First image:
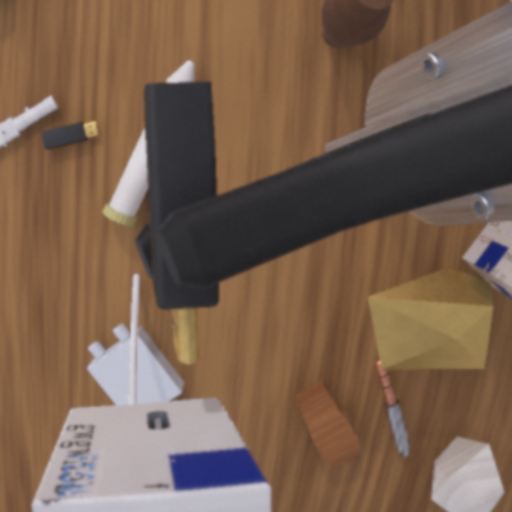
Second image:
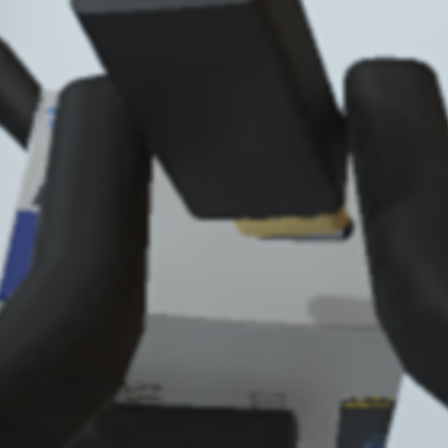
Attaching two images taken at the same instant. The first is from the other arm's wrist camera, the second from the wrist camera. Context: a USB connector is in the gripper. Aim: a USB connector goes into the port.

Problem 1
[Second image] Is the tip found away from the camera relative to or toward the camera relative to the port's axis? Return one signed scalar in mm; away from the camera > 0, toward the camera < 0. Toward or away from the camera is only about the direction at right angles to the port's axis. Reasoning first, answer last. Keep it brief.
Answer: The second image: tip at (292, 221), port at (300, 226)
The first image: tip at (186, 351), port at (158, 419)
Let g be the gap along the axis, d the offset away from the second image's camera, and s the offset to the right in the second image
s ≈ -0.6 mm
In the second image it looks 0.3 mm out along the axis: 0.46 g + 0.89 d + 0.01 s = 0.3
In the first image it looks 8.0 mm out along the axis: 0.96 g - 0.02 d + 0.28 s = 8.0
Solving: g = 8.4 mm, d = -4.0 mm
Final answer: -4.0
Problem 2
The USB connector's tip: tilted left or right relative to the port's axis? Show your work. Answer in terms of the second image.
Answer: Tip at (292, 221)
20 mm back along its center line: (222, 74)
If it were straight, that would be at (292, 67)
The difference has a component of 69.9 px left
At about 16.99 px/mm, that's 69.9 / 16.99 = 4.1 mm
Its rear end leans asin(4.1 / 20) = 12° that way, so its tip points right
Final answer: Right
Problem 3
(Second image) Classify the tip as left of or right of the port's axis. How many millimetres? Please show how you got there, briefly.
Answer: Tip at (292, 221), port at (300, 226)
Gap along the axis ≈ 8.4 mm
Pushed straight in, it lands at (292, 269)
Its miss has a component of 7.9 px left
Scale that way ≈ 12.89 px/mm
Offset = 7.9 / 12.89 = 0.6 mm
Final answer: 0.6 mm left
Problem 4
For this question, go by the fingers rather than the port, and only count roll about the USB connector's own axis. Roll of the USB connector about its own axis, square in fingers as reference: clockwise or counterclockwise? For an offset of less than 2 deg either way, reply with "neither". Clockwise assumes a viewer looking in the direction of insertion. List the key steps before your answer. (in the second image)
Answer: Across its tip, its midline runs from (237, 223) to (349, 218)
Square in the fingers, that would run from (236, 230) to (349, 211)
So it's rolled about 7° clockwise
Final answer: Clockwise
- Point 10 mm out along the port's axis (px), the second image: (301, 165)
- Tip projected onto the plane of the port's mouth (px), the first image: (189, 418)
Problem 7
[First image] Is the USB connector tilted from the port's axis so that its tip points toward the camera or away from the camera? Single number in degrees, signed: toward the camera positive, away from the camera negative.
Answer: -12
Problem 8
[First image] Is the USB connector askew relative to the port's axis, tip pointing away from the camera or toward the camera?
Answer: Away
